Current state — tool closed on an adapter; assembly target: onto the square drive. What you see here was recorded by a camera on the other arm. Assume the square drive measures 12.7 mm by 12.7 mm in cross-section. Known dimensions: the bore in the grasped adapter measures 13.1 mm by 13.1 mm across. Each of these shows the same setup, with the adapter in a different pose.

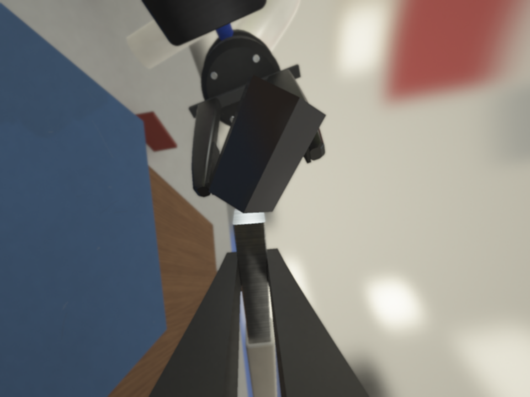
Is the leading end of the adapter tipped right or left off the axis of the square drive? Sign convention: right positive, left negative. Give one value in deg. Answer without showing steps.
-27.4

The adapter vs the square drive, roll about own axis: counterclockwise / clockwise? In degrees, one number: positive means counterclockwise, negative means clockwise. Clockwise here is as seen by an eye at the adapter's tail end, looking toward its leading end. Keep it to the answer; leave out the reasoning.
-24.7

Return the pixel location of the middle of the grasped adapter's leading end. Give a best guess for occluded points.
[241, 193]

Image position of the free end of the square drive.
[249, 215]

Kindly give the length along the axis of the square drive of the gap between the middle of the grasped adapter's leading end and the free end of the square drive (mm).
8.6 mm

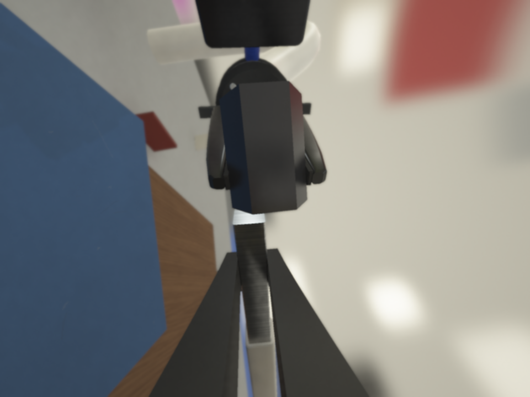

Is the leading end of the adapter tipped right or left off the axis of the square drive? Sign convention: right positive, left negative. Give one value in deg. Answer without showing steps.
1.7

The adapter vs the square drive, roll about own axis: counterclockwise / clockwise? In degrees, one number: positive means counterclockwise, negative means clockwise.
1.9

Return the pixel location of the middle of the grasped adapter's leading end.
[270, 204]

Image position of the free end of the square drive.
[249, 215]

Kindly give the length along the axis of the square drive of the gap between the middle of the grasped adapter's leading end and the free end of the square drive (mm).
5.6 mm
